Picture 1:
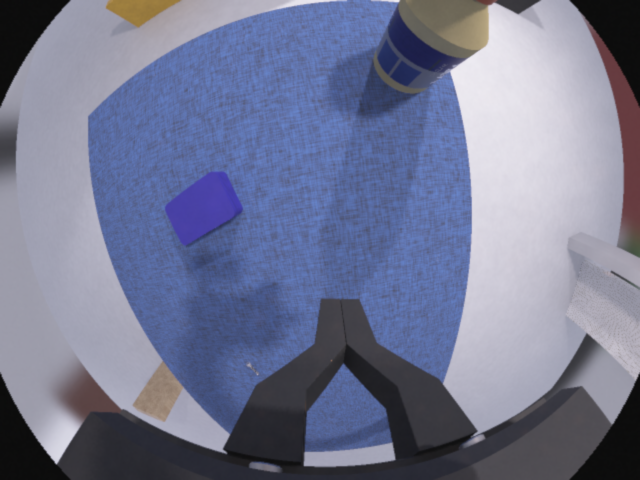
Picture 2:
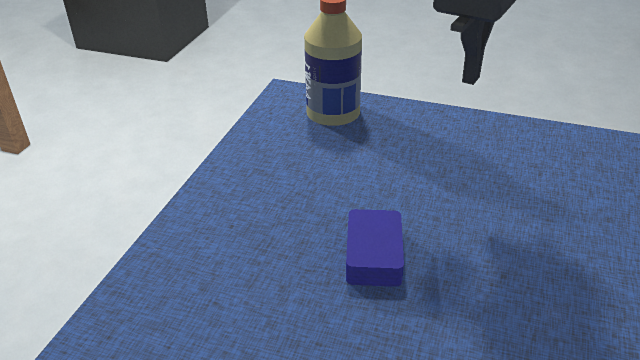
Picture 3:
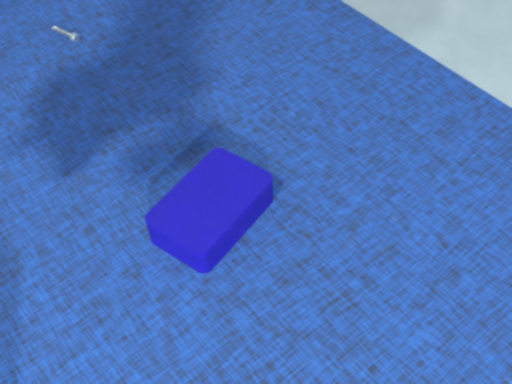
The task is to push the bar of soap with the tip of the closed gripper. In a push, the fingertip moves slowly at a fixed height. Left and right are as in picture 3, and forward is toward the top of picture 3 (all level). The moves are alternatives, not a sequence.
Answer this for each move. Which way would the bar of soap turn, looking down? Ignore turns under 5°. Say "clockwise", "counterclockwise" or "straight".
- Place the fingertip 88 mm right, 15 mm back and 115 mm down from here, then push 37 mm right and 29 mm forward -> counterclockwise
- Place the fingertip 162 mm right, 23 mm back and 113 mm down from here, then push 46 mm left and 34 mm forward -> clockwise
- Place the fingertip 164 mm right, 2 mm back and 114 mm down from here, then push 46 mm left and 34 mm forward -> clockwise
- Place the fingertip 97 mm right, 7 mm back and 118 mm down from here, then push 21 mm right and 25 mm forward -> straight
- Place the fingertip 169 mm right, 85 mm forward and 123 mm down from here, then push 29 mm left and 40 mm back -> straight
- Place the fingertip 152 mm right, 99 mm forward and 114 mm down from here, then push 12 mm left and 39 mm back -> straight
